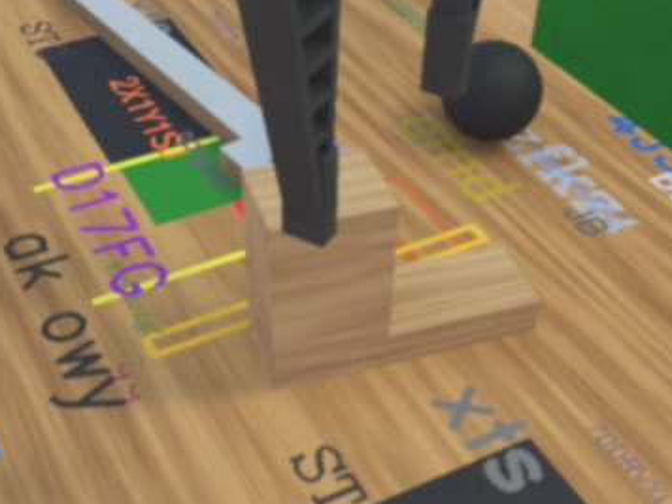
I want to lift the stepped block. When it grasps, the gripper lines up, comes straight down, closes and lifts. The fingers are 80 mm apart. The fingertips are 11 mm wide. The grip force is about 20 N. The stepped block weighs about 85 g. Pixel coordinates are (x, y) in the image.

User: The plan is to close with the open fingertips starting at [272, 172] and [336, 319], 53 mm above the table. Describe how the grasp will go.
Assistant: It's held firmly, and lifts cleanly.
